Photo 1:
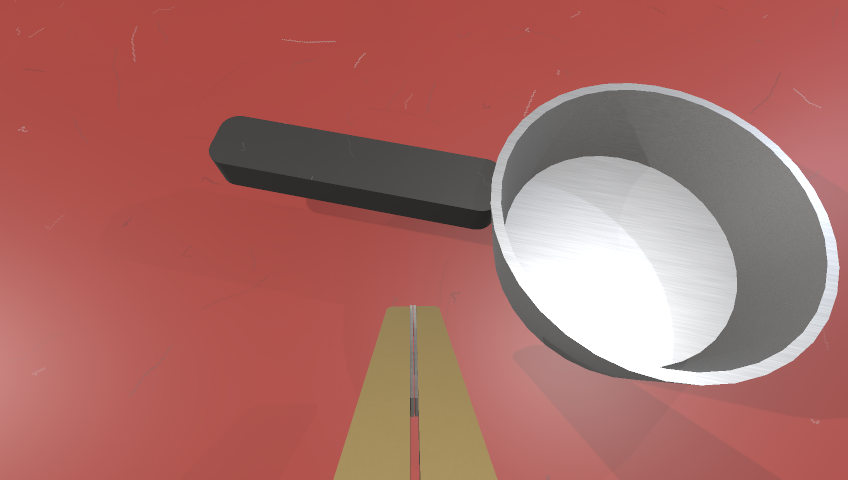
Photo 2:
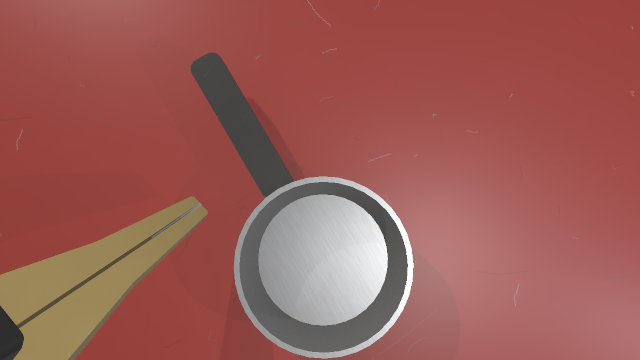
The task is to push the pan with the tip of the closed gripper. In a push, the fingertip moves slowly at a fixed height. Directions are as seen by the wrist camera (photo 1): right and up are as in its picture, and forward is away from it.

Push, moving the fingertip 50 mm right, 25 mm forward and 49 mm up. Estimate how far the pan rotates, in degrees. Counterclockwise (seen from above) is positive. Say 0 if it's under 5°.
-22

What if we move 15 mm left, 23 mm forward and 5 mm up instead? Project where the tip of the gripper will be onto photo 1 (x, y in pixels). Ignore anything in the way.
(372, 288)

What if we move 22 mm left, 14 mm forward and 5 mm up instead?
(349, 292)
